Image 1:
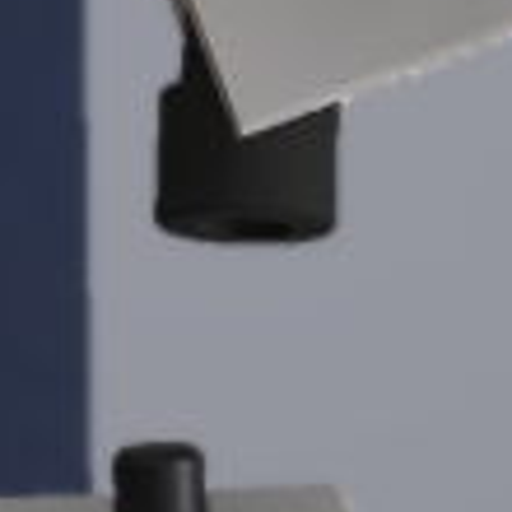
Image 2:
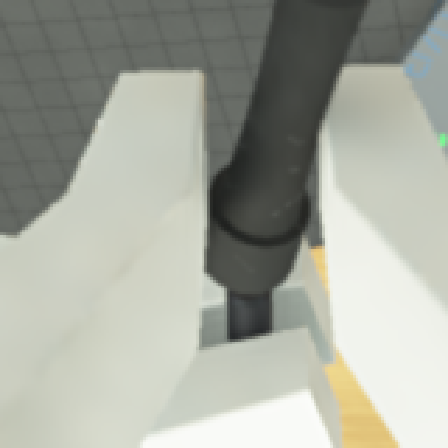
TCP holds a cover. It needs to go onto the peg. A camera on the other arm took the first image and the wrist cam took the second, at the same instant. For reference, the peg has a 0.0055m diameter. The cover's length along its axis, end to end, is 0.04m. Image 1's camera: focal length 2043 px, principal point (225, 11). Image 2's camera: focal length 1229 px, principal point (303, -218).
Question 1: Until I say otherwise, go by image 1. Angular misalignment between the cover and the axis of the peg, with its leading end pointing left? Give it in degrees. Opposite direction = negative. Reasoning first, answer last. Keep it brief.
Leading end at (245, 229)
10 mm back along its center line: (249, 68)
If it were straight, that would be at (239, 62)
The difference has a component of 10.7 px right
At about 16.42 px/mm, that's 10.7 / 16.42 = 0.7 mm
Its tail end leans asin(0.7 / 10) = 4° that way, so its leading end points left
Answer: 4
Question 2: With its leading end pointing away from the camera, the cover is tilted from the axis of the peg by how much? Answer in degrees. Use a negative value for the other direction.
-12
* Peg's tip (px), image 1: (157, 446)
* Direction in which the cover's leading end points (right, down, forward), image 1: [-0.03, 0.96, -0.29]
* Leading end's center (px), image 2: (245, 250)
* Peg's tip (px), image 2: (248, 285)
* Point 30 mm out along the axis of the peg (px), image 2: (243, 92)
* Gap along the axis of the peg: 12.7 mm
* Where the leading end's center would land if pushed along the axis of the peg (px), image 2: (247, 327)
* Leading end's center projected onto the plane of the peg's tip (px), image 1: (253, 443)
